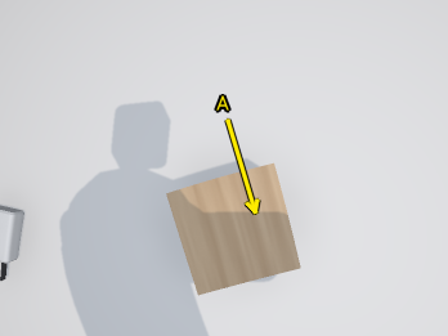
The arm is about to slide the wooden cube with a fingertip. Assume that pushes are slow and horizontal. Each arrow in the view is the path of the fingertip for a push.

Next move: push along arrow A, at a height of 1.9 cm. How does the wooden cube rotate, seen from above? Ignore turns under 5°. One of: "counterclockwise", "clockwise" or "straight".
clockwise
